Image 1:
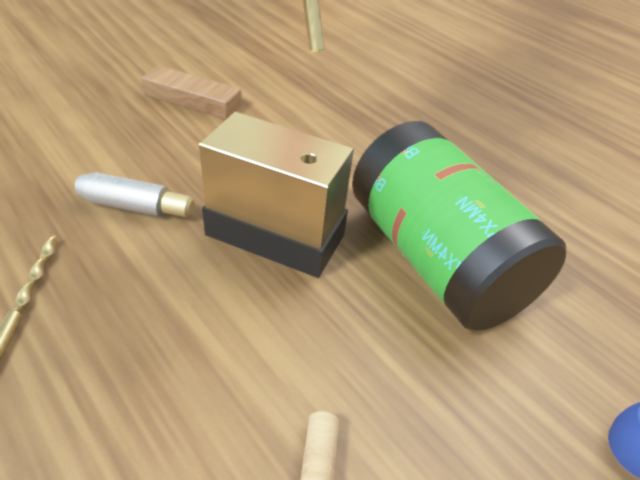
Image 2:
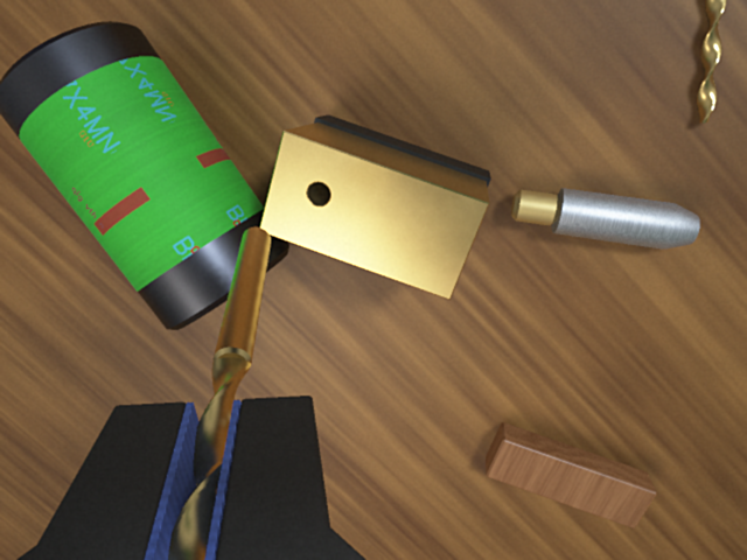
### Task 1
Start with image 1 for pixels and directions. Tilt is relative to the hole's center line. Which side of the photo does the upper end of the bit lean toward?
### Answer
The left.
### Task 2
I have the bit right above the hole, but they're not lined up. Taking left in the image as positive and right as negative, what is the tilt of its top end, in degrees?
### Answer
12°
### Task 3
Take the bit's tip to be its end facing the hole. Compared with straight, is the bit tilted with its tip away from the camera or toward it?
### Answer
It's tilted with its tip toward the camera.
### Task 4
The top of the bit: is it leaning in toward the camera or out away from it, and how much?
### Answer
Out away from the camera, 17 degrees
